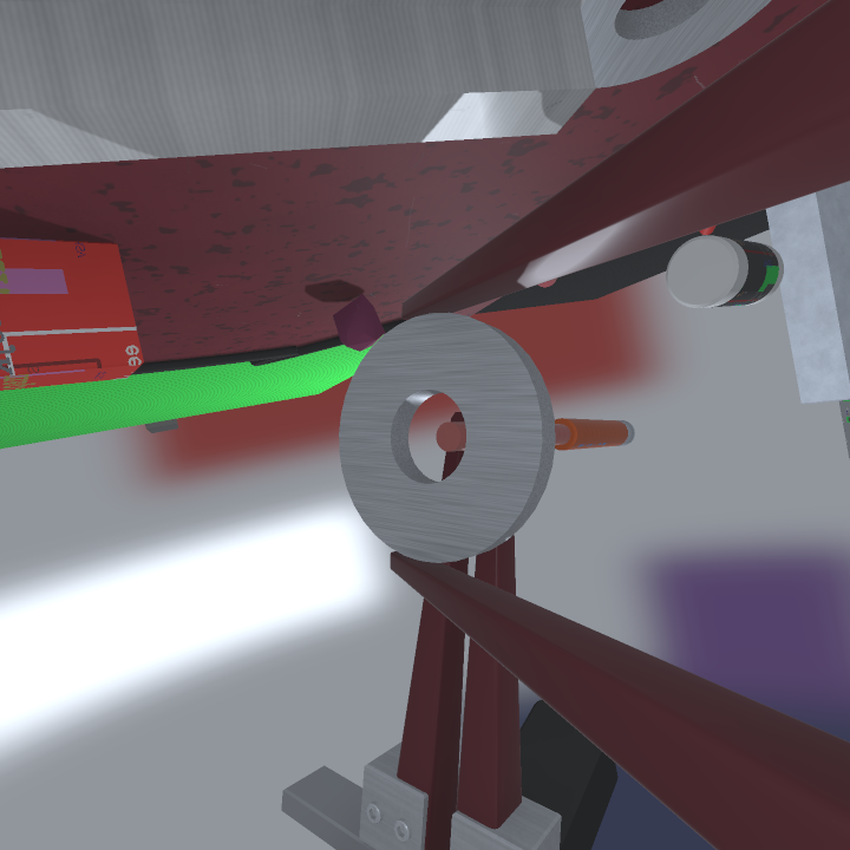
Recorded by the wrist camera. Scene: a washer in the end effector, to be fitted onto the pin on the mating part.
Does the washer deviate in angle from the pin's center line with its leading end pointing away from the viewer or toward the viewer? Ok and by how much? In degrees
0°

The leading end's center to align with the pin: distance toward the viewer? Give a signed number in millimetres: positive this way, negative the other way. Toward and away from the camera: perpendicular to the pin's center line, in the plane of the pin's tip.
-1.4

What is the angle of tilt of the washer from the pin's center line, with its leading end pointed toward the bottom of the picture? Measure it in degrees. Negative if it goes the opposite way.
2

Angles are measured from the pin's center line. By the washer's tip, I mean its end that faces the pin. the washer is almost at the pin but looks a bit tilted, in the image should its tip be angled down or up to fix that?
its tip should be angled up.
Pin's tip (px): (448, 436)
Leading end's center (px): (443, 437)
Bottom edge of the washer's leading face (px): (443, 556)
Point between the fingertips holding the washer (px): (406, 435)
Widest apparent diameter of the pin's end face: 30 px
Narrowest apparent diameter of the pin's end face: 24 px
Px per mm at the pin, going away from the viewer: 4.1
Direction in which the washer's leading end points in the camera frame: [0.59, 0.04, 0.81]
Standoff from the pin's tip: 3.5 mm
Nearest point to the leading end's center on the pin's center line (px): (438, 437)
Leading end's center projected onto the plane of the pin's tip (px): (453, 437)
